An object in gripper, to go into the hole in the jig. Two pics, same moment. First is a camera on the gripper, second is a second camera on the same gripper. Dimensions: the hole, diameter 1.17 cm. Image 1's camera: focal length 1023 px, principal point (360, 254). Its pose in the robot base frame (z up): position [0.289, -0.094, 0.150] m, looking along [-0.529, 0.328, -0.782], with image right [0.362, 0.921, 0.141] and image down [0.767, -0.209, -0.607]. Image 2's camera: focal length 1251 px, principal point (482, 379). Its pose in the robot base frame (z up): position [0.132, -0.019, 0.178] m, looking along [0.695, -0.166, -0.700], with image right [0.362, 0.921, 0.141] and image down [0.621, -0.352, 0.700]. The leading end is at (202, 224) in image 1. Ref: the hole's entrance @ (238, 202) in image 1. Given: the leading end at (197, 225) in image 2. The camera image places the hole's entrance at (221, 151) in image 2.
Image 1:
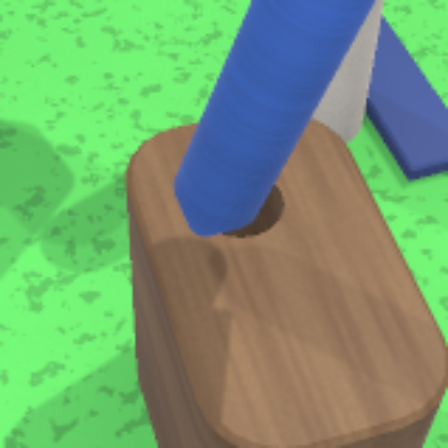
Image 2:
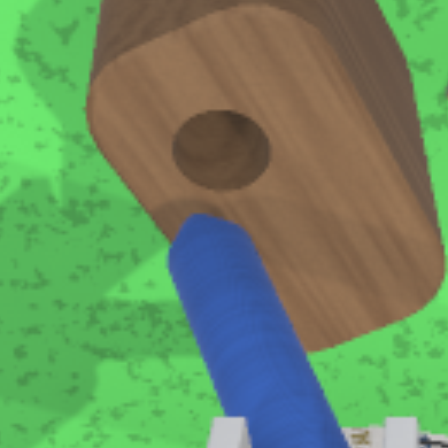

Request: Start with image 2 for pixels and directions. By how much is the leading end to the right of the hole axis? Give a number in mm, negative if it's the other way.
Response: -2.7

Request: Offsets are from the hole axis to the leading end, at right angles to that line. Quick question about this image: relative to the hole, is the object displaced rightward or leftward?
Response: It's displaced leftward.

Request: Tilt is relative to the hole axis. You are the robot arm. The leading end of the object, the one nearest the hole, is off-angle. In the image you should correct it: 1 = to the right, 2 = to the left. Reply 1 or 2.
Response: 1

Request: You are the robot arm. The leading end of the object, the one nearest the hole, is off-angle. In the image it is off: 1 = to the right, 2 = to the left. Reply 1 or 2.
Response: 2

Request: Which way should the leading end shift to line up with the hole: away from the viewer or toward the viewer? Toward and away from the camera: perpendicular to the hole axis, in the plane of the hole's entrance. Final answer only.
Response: Toward
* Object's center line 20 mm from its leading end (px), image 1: (255, 116)
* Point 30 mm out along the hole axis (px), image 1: (252, 20)
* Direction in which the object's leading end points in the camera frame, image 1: [-0.40, 0.56, 0.73]
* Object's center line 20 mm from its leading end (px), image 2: (242, 328)
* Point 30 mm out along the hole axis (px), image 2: (220, 316)
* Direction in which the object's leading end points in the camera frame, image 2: [-0.40, -0.66, 0.64]
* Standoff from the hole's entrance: 4.2 mm
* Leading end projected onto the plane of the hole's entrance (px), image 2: (198, 205)
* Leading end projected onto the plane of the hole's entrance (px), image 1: (201, 245)

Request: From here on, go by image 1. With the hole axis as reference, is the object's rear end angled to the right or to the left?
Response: Right

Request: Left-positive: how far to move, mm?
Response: -4.3 mm

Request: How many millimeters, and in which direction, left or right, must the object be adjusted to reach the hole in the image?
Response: 4.3 mm, right
